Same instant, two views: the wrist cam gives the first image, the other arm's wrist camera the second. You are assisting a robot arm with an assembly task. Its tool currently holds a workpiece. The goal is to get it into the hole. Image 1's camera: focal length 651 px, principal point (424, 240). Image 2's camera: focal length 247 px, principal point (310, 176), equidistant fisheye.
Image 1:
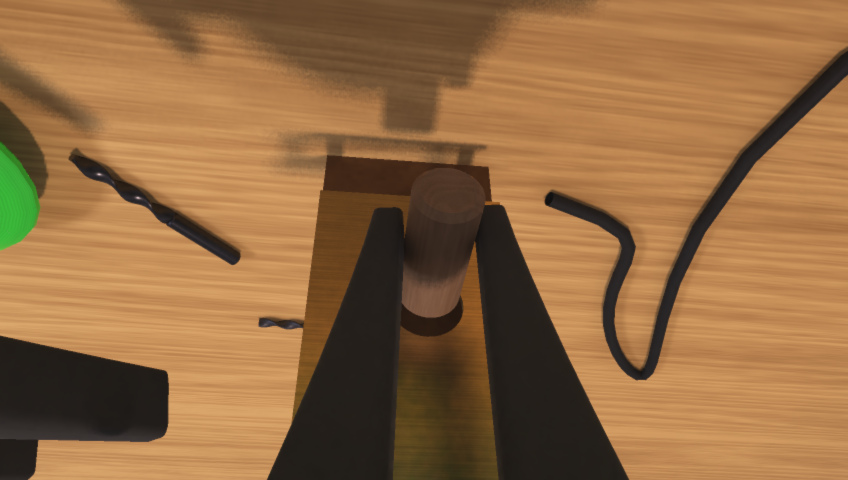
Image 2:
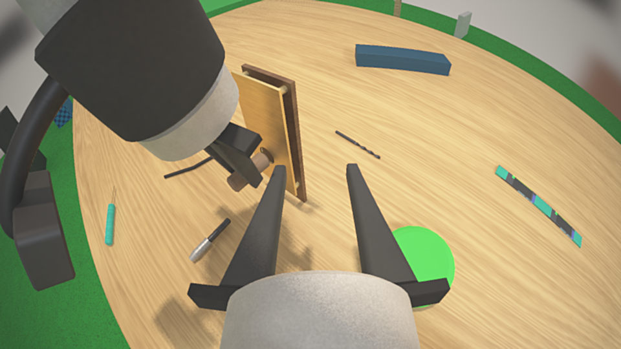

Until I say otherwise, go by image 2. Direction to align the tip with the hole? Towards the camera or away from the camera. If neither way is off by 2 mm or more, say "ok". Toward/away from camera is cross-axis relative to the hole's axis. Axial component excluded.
ok
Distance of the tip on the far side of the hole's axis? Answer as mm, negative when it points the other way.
1
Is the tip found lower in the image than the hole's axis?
yes
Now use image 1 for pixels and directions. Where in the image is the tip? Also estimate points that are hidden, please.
(428, 294)
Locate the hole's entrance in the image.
(427, 304)
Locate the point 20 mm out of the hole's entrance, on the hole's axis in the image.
(436, 256)
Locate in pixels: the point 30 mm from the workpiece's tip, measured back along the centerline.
(444, 215)
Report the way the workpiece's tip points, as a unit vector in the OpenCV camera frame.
[-0.11, 0.62, 0.78]
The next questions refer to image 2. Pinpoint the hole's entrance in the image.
(267, 155)
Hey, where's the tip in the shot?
(264, 158)
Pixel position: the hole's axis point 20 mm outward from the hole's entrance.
(249, 169)
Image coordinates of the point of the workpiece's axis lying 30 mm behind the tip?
(238, 179)
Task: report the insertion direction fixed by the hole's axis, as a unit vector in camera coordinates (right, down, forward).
[0.65, -0.62, 0.44]
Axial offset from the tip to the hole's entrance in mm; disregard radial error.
3 mm
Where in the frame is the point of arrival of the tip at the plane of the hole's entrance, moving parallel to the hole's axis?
(267, 156)
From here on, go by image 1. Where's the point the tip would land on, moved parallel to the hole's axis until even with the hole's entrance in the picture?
(426, 300)
